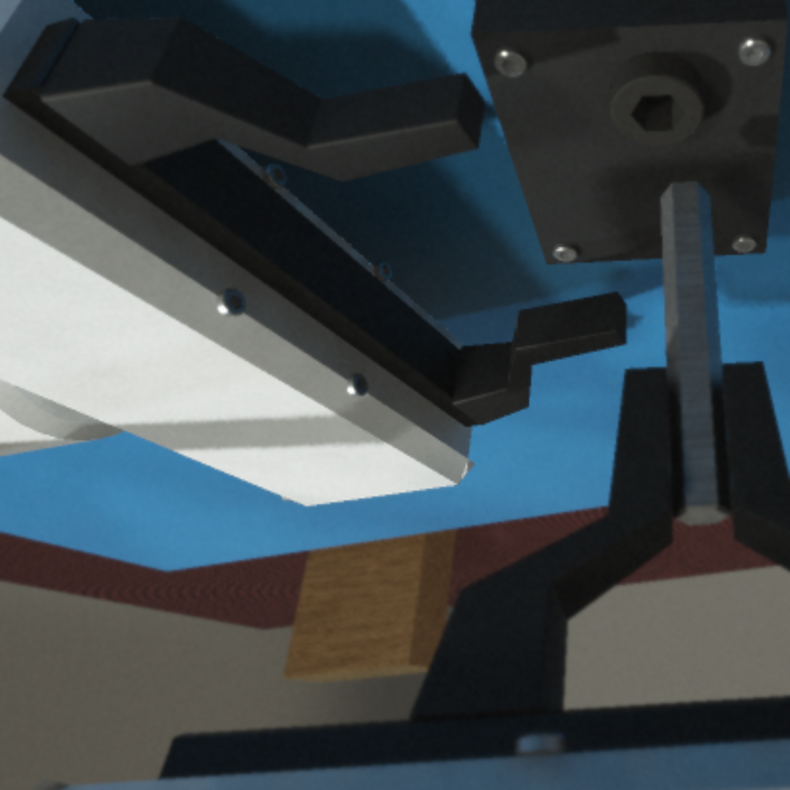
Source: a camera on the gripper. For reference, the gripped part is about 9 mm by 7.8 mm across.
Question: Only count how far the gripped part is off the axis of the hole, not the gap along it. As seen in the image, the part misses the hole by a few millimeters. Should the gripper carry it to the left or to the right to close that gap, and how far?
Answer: To the left, 4.3 mm
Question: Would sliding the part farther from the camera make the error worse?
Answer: Yes
